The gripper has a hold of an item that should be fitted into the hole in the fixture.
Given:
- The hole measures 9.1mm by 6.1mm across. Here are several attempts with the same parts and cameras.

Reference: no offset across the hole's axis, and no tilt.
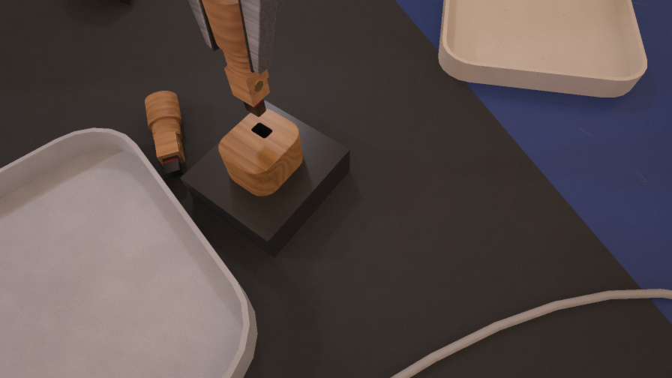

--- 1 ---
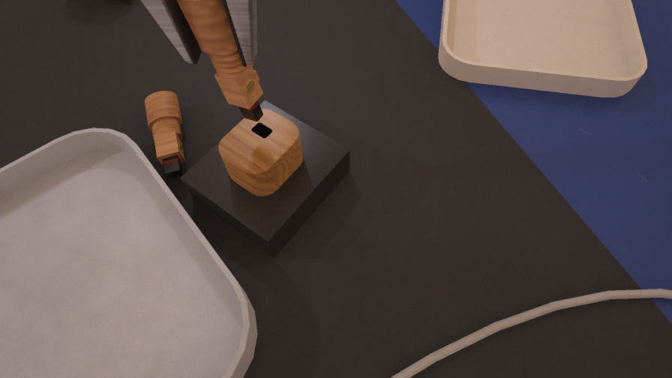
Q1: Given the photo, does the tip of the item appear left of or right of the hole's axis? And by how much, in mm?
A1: Left, 1.7 mm
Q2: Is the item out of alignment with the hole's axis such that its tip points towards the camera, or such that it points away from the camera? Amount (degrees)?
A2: Towards, 9°
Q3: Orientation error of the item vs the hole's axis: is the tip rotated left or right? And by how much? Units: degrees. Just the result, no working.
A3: Right, 7°
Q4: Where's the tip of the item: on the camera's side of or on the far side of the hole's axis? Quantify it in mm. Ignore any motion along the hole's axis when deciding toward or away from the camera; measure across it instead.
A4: Camera's side, 1.1 mm
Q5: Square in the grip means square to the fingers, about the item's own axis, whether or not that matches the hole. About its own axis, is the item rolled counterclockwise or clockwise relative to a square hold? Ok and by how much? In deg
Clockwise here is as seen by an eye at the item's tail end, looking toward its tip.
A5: Clockwise, 21°
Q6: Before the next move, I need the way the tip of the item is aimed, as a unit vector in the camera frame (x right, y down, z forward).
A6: [0.18, 0.60, 0.78]

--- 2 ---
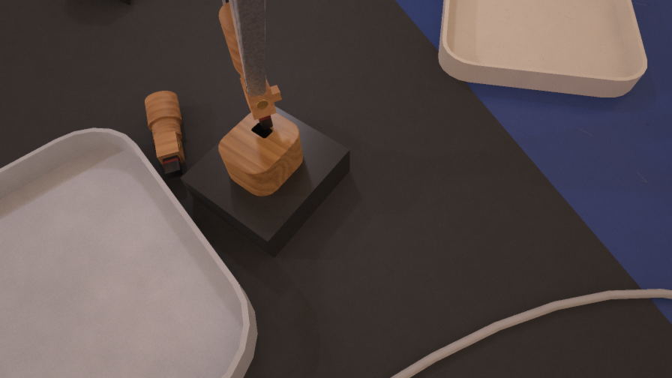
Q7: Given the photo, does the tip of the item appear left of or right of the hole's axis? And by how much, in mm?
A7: Right, 2.6 mm
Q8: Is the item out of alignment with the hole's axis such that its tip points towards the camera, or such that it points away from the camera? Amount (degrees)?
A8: 0°
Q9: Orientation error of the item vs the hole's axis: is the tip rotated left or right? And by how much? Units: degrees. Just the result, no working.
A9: 0°
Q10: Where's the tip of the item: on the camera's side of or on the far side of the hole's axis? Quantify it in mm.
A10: Far side, 2.8 mm
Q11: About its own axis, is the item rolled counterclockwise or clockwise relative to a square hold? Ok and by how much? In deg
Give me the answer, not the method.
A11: Counterclockwise, 3°
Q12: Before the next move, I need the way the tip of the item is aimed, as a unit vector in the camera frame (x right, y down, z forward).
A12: [0.03, 0.52, 0.86]

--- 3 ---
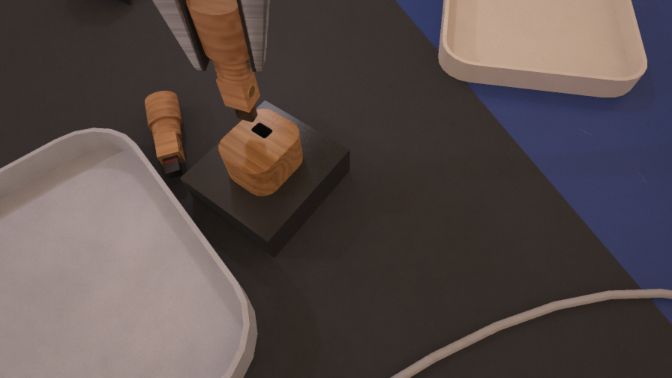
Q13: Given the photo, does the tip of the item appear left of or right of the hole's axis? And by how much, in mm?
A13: Left, 4.3 mm
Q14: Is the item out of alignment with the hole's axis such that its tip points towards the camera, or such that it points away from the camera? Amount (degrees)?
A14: 0°
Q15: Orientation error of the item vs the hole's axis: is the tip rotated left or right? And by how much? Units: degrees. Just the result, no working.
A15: 0°
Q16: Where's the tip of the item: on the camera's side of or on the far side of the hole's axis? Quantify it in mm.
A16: Far side, 2.0 mm
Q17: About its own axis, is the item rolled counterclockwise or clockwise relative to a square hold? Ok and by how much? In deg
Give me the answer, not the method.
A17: Clockwise, 18°
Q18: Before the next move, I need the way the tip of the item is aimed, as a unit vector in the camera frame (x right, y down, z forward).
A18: [0.03, 0.51, 0.86]

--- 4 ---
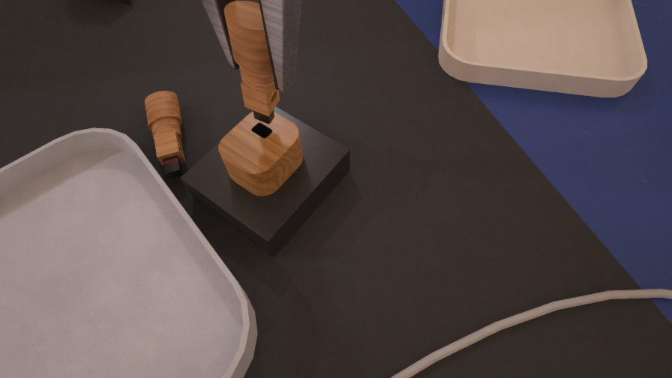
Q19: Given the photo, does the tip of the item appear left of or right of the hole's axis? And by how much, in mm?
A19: Right, 2.6 mm
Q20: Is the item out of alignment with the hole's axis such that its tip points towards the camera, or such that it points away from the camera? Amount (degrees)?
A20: Away, 5°
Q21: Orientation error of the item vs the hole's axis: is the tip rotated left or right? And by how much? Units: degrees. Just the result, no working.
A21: Left, 4°
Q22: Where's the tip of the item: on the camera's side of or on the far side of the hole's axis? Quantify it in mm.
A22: Far side, 1.8 mm
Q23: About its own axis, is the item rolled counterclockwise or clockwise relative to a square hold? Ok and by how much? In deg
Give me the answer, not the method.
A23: Counterclockwise, 14°
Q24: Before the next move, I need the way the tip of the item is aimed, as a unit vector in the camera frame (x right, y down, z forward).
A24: [-0.07, 0.45, 0.89]

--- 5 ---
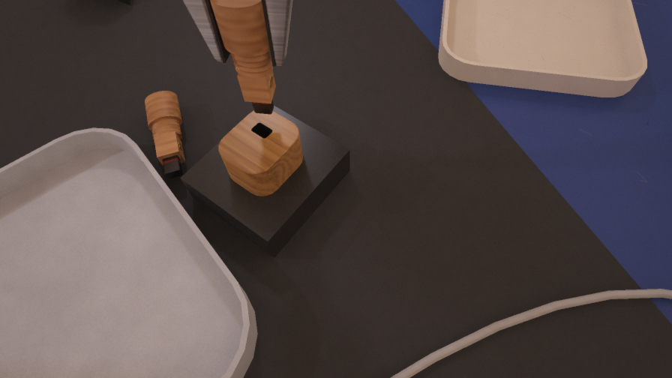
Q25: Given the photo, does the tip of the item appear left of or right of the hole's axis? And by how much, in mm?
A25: Right, 3.5 mm
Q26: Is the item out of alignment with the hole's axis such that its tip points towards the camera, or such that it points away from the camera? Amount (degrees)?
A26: 0°
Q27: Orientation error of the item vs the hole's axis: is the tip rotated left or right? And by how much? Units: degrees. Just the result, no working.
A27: 0°
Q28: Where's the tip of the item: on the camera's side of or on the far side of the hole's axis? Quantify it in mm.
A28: Far side, 3.9 mm
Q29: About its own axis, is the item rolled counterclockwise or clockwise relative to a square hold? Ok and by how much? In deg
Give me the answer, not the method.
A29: 0°
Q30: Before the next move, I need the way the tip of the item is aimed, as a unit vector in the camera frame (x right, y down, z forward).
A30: [0.02, 0.51, 0.86]

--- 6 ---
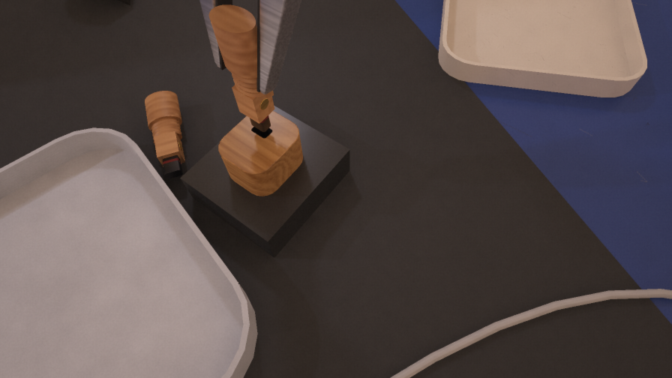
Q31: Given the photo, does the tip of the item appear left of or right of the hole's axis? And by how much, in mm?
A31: Right, 0.4 mm
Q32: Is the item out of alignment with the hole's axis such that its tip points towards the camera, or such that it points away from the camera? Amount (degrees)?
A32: 0°
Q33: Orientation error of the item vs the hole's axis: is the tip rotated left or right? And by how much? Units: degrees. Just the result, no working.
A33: 0°
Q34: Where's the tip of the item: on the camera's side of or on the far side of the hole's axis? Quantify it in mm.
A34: Camera's side, 0.2 mm
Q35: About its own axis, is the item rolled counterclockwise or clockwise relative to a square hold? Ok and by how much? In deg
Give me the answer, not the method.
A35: 0°
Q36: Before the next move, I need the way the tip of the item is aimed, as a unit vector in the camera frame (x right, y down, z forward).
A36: [0.02, 0.51, 0.86]
